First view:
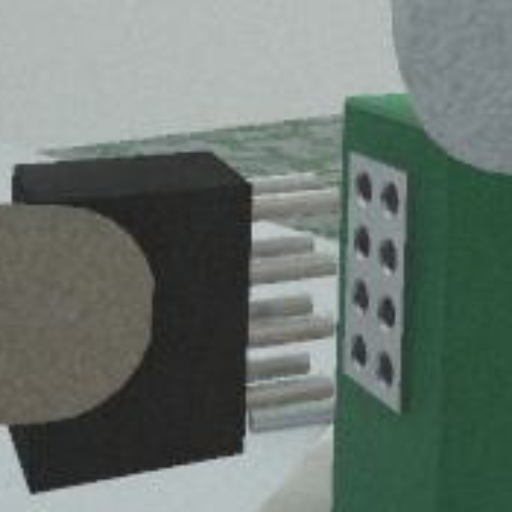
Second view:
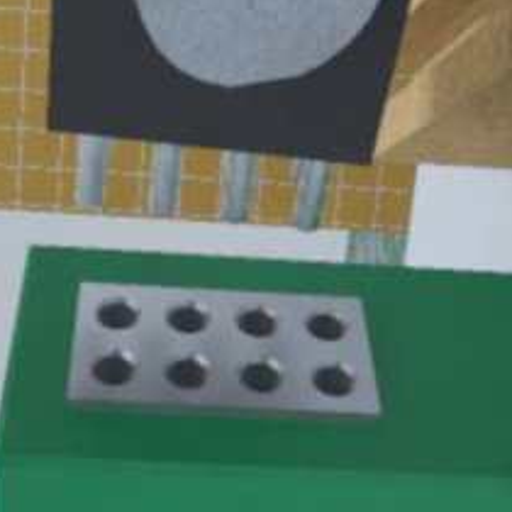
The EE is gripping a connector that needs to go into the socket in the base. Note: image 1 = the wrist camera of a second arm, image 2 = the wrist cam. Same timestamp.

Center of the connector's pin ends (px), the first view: [320, 283]
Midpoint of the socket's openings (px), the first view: [373, 277]
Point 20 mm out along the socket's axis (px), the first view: [242, 294]
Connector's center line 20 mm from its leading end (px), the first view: [168, 303]
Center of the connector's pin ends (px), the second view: [200, 186]
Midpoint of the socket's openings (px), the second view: [223, 344]
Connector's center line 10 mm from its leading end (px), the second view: [209, 117]
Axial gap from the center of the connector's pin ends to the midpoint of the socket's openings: 14 mm
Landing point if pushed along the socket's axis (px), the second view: [190, 276]
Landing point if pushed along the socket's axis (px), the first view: [411, 270]
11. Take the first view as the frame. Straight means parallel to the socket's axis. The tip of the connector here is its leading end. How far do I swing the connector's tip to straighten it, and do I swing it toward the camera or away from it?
3.7°, away from the camera
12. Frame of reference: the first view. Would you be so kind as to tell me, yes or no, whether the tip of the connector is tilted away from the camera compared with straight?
No
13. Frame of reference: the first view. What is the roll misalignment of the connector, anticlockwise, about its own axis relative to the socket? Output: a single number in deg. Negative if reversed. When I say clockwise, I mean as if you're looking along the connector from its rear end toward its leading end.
-3.0
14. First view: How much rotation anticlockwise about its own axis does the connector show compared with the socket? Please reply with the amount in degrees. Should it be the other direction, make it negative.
-3.0
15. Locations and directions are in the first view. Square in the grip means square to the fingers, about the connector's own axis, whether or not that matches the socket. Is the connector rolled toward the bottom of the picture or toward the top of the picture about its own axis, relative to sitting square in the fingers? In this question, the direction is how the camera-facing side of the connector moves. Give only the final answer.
Down
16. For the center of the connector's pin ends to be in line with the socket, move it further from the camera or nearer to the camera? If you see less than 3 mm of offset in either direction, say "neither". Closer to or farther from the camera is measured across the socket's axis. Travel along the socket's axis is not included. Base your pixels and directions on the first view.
Further
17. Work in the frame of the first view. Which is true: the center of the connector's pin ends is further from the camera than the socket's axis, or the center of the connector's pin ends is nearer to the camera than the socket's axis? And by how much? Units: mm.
Nearer, 11 mm
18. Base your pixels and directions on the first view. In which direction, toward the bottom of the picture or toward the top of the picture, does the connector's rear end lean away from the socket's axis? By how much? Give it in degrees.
Up, 0.2 degrees
